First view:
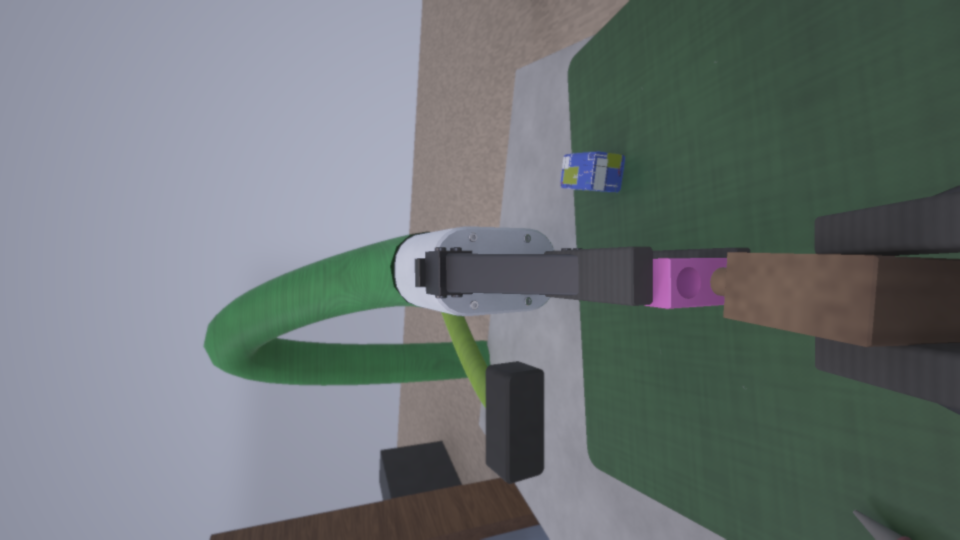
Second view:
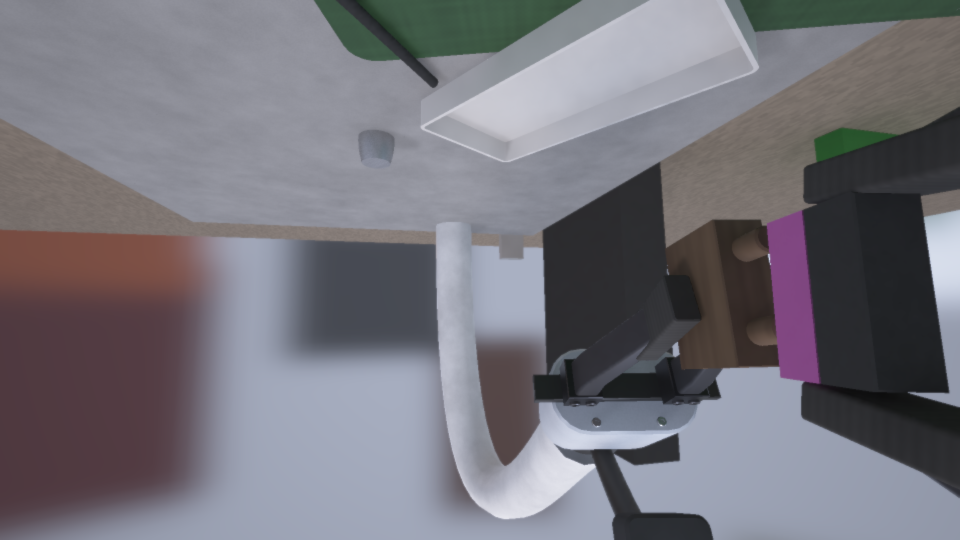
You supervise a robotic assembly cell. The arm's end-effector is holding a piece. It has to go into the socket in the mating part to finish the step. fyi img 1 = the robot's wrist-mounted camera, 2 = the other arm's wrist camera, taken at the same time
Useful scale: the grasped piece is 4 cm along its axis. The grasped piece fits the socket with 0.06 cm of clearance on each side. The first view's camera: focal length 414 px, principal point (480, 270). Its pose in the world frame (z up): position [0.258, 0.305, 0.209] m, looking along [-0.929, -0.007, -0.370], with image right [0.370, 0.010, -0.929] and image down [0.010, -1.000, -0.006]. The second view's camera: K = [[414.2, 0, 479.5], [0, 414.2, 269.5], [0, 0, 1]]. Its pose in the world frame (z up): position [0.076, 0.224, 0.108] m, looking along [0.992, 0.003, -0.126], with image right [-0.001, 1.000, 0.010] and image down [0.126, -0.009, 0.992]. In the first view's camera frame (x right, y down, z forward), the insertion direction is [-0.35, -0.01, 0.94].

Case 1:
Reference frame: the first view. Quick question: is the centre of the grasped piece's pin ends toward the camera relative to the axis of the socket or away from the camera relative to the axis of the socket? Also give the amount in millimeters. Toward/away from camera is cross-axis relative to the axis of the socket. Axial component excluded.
away, 5.0 mm
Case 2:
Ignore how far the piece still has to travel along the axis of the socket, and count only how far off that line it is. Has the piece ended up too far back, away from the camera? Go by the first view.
Yes
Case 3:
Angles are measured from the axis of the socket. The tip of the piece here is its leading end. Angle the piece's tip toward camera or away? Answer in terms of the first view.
toward
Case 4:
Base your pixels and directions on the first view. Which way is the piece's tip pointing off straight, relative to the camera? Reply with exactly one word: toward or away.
away
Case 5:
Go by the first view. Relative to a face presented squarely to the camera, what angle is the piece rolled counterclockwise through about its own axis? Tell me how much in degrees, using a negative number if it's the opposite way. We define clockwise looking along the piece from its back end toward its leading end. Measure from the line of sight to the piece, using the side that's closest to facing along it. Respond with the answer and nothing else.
4
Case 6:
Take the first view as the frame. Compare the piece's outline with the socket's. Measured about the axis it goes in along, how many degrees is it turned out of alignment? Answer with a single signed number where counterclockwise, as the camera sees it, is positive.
-2 degrees
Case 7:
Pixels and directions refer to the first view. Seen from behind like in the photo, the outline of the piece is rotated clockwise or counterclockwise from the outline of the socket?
clockwise
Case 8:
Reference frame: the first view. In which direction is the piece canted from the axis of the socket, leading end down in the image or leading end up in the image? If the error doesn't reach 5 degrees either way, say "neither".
neither
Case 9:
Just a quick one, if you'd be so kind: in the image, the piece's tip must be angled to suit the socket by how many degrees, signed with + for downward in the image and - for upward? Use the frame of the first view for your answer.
+3°
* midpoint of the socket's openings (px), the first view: (720, 281)
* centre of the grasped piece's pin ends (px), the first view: (756, 281)
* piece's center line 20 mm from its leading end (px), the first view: (836, 289)
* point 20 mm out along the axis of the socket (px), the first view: (797, 284)
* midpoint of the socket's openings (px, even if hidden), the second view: (799, 299)
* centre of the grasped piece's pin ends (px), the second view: (778, 281)
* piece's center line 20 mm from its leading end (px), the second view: (729, 296)
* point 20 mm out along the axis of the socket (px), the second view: (746, 304)
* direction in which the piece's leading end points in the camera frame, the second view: [0.05, -0.25, -0.97]
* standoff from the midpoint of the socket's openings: 6.5 mm
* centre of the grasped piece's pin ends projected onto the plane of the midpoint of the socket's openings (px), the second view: (797, 278)
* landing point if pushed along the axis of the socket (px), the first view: (733, 281)
